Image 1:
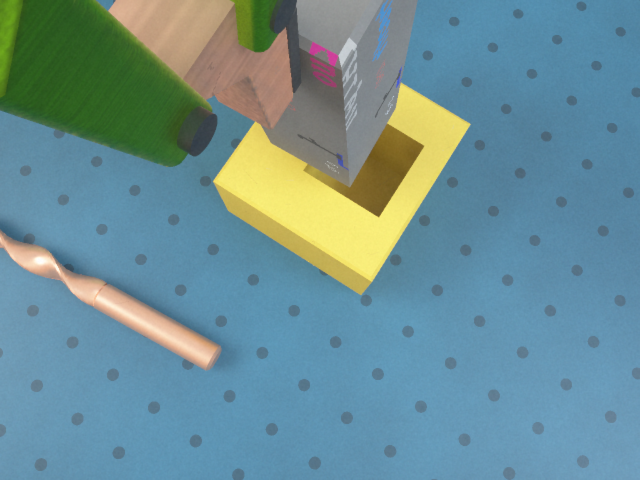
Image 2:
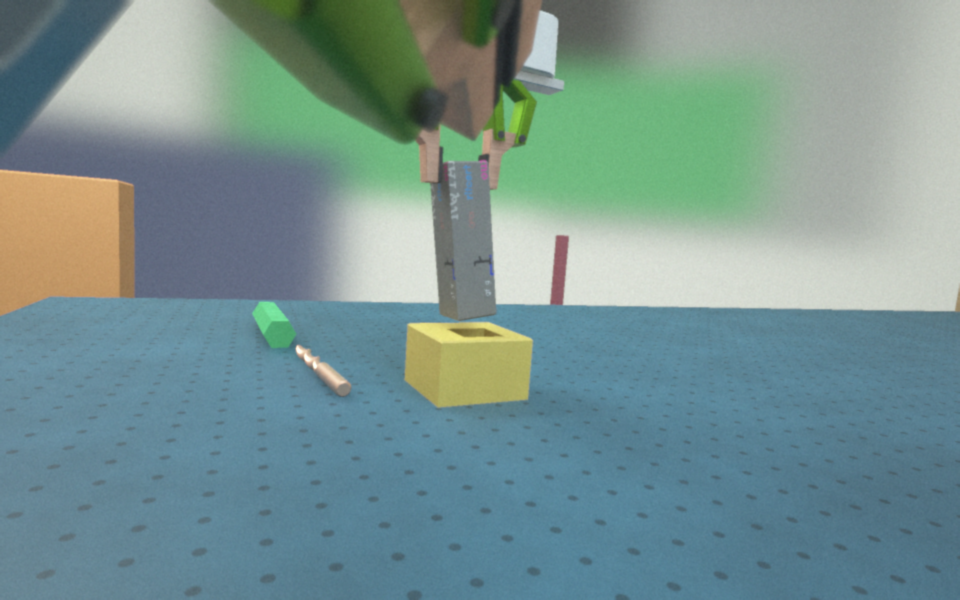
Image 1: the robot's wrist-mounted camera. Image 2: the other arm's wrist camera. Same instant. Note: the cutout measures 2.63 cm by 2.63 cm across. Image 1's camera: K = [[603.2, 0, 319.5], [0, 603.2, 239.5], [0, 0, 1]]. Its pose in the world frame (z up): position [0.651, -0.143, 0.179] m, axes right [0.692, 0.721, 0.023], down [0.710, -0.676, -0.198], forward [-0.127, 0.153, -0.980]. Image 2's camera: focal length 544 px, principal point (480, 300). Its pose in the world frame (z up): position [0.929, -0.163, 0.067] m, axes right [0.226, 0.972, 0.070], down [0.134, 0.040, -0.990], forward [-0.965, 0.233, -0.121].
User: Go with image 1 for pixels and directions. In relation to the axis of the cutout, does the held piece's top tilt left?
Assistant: yes

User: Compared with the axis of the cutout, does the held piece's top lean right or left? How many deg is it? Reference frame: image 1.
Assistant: 4 degrees left

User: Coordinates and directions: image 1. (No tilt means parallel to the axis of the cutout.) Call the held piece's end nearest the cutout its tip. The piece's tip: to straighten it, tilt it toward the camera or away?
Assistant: Toward, by 7°.

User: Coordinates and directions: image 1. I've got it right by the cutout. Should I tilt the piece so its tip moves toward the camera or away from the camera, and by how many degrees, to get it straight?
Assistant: Tip toward the camera, 7°

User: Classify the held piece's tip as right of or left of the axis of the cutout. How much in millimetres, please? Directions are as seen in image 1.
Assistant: 10.6 mm left

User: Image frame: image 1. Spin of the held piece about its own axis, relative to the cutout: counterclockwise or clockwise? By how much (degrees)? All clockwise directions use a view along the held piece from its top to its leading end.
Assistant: 2 degrees counterclockwise

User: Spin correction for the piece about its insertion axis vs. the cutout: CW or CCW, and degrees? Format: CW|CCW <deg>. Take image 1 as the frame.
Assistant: CW 2

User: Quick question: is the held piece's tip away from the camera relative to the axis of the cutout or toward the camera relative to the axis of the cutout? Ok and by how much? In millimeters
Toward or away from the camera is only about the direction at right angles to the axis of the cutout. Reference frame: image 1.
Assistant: 4.3 mm away

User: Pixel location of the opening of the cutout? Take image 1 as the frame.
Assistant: (364, 158)

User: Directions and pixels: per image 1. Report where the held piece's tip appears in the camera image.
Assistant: (333, 127)

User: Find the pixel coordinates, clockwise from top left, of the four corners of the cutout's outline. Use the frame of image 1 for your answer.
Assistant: (350, 100), (424, 145), (378, 217), (303, 170)

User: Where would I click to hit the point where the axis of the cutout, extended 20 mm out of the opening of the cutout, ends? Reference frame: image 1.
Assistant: (371, 133)

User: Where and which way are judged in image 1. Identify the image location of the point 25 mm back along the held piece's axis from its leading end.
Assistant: (329, 98)

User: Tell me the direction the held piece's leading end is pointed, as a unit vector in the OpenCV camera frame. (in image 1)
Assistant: [0.06, 0.09, 0.99]

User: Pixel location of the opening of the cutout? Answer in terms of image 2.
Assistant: (474, 332)

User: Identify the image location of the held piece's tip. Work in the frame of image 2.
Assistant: (467, 315)

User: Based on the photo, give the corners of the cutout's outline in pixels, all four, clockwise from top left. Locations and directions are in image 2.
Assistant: (445, 328), (484, 328), (504, 336), (464, 337)

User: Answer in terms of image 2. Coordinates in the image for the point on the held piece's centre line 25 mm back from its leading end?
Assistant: (465, 274)

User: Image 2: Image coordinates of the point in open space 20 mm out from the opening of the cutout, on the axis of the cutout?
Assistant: (477, 299)

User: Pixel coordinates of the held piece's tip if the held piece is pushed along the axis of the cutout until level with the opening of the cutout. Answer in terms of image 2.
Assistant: (466, 328)

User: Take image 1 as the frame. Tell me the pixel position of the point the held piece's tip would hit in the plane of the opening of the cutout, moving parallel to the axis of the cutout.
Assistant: (331, 138)

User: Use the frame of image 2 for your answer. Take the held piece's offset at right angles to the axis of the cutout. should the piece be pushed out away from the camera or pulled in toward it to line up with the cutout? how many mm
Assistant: pulled in toward the camera, 10.3 mm

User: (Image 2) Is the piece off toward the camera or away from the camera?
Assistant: away from the camera

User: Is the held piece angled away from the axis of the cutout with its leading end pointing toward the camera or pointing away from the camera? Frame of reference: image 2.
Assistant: away

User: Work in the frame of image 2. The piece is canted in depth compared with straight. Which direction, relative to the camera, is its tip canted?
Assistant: Away from the camera

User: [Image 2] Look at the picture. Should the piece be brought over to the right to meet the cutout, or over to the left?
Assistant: right

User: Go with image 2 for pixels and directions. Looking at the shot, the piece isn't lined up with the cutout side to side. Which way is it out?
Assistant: Left
